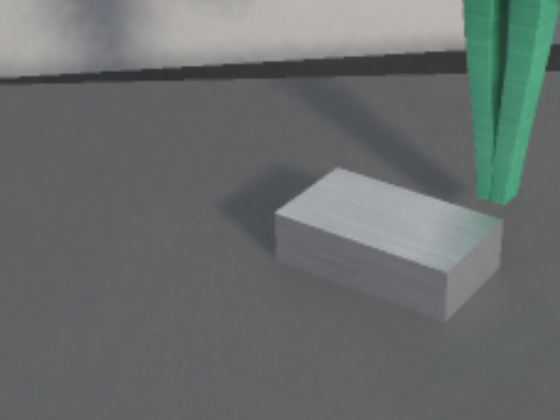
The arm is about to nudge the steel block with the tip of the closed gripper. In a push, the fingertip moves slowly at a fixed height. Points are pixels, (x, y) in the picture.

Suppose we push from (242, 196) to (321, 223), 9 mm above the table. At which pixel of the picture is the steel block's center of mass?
(388, 240)

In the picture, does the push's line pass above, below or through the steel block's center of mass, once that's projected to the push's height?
Through it

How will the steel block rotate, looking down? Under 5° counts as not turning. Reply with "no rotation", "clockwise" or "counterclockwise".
no rotation
